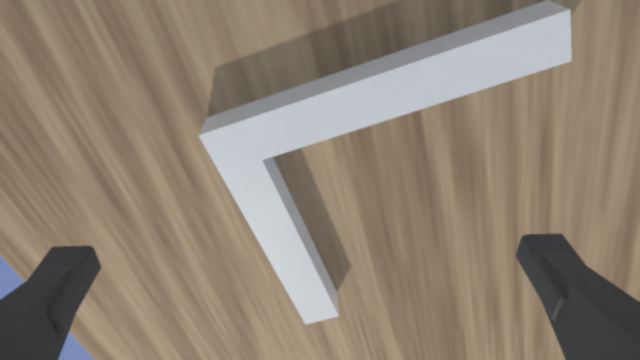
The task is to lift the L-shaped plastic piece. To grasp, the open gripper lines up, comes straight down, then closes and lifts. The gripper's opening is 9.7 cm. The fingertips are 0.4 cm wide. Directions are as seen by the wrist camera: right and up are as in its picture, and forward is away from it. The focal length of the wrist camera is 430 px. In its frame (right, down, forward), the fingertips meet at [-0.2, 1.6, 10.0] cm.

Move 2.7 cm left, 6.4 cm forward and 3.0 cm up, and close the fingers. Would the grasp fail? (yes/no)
no

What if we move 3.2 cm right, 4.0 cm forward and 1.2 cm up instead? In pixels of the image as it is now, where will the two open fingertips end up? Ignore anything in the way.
[261, 195] and [559, 188]

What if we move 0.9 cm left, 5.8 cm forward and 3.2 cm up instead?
[155, 139] and [420, 133]
